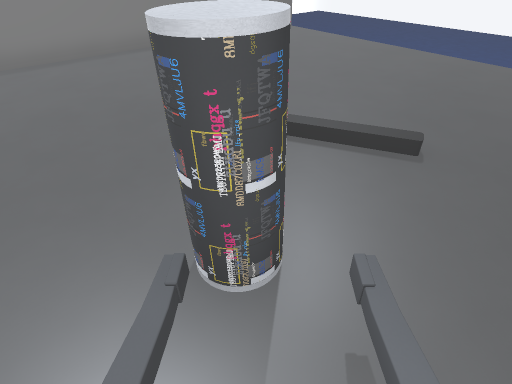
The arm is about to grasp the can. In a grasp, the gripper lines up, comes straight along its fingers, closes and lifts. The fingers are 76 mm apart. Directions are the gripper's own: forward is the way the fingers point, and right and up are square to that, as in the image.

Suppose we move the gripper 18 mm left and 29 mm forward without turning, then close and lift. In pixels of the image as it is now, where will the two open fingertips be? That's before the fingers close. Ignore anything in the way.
[165, 220] and [304, 220]

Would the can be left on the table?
No.

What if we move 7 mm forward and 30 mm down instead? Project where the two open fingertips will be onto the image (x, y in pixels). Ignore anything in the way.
[199, 289] and [340, 290]

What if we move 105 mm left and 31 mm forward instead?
[13, 219] and [146, 218]

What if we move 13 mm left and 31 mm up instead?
[146, 212] and [331, 212]

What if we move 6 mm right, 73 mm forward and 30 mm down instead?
[222, 212] and [330, 211]

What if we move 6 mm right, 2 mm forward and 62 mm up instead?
[177, 142] and [392, 140]

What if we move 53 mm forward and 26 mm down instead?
[210, 226] and [327, 226]

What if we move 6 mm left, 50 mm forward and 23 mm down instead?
[199, 226] and [319, 226]
